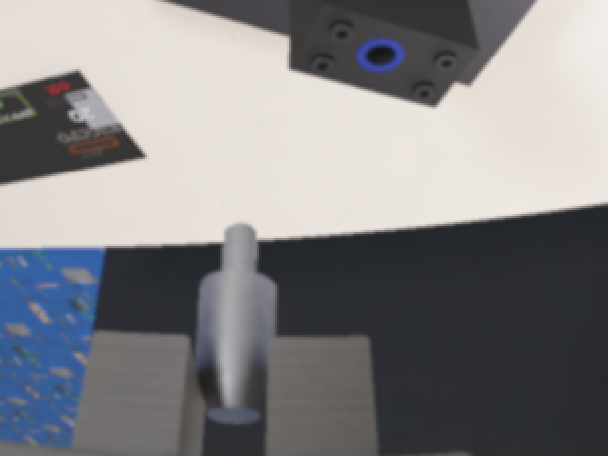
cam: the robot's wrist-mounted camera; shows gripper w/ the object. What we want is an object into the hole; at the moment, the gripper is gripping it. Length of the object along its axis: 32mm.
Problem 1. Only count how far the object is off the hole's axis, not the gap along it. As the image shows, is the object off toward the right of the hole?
No

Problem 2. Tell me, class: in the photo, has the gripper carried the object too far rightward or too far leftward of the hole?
It has carried it too far leftward.

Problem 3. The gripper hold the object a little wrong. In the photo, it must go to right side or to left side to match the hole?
Right side

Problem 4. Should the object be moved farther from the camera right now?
Yes

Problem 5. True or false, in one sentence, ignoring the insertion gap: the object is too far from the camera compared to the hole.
False, it is not too far from the camera.

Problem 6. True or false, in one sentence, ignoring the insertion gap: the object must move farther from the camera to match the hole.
True, it must move farther from the camera.
